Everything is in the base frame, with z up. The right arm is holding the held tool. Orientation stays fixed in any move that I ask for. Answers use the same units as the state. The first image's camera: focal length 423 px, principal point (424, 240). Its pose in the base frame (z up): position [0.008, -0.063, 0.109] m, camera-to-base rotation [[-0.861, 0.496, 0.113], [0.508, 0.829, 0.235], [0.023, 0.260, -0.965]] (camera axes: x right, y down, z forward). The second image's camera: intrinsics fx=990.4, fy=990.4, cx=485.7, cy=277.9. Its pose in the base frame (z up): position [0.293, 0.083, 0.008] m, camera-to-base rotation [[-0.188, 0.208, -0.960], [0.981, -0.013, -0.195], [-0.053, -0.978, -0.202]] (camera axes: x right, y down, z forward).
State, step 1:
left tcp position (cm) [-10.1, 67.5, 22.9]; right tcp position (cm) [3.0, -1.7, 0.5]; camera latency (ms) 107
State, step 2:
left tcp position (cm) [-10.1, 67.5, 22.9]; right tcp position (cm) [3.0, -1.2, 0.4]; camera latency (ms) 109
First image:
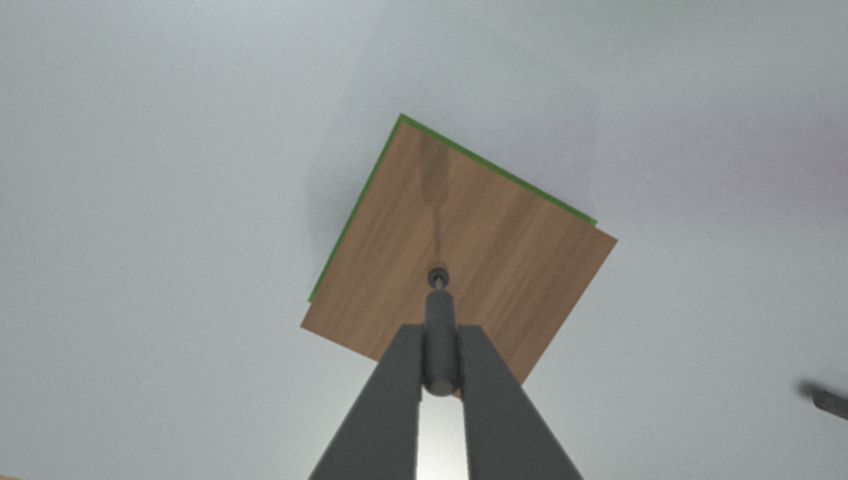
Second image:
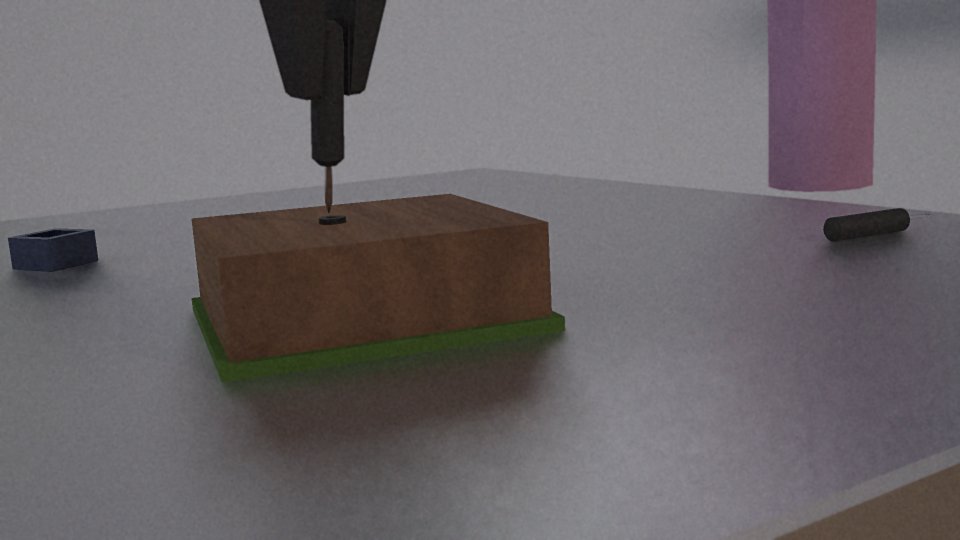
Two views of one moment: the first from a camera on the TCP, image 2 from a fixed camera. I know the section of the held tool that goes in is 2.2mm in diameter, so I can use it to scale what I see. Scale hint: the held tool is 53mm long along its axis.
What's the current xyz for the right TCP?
[3.0, -1.2, 0.4]
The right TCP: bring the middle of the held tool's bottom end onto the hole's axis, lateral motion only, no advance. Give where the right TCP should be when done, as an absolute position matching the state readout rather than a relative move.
[3.1, -1.1, 0.4]
